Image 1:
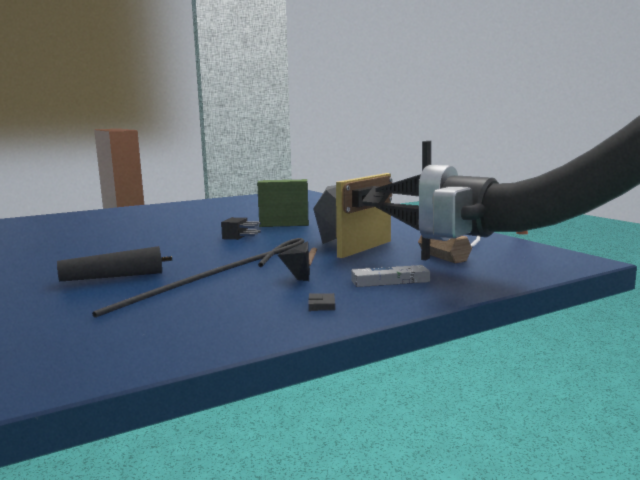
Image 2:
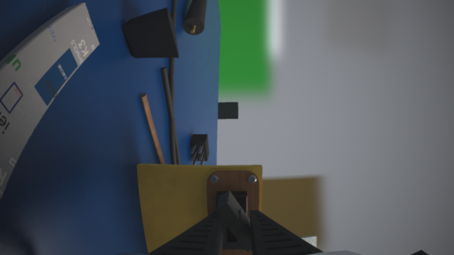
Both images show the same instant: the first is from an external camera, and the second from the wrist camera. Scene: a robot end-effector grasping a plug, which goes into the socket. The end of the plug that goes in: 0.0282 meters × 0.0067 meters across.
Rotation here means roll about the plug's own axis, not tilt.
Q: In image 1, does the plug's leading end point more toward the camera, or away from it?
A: away

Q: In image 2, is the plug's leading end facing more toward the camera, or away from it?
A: away

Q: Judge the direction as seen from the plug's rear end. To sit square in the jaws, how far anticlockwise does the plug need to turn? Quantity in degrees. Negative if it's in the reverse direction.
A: -31

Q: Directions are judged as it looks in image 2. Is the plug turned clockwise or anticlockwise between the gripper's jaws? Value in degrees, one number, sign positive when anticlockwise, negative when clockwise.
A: 31
